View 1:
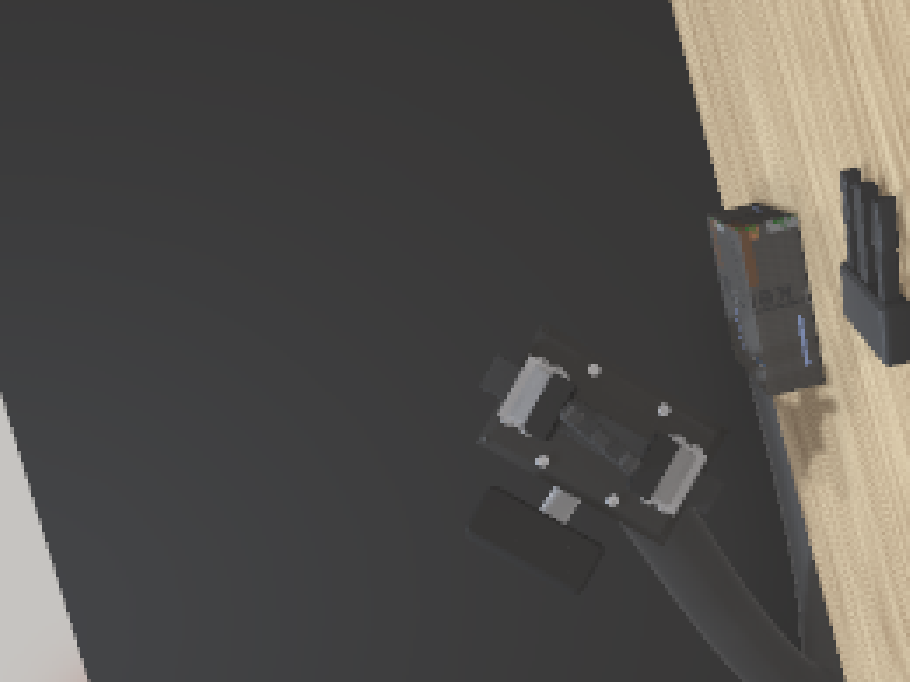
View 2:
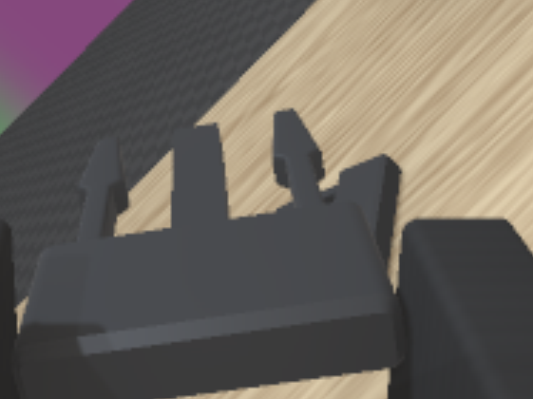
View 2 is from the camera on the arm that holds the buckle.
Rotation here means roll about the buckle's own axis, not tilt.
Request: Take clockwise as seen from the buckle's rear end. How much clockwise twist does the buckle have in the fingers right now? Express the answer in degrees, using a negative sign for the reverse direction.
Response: -11
